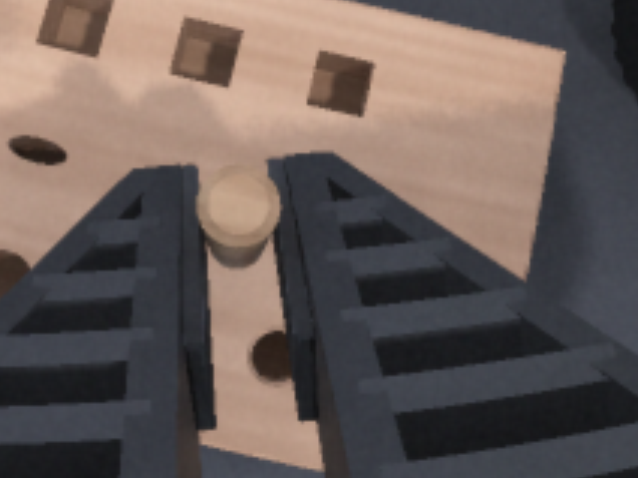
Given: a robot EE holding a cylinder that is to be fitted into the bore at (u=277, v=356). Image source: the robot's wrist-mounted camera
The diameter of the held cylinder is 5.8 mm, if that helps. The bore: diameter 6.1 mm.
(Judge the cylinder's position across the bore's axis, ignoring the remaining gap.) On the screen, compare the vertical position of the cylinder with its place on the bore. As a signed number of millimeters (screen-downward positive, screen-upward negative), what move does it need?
+12 mm
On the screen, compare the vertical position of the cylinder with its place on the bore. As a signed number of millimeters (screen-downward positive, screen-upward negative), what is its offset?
-12 mm
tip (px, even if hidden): [236, 241]
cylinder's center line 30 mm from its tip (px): [238, 213]
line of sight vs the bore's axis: 2.4°
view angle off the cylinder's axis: 4.1°
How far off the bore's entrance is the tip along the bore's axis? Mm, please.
Unclear from nearly end-on: probably 11 to 24 mm. A side view would settle it.
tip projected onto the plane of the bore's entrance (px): [237, 251]
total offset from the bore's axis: 13 mm
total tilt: 1.0°
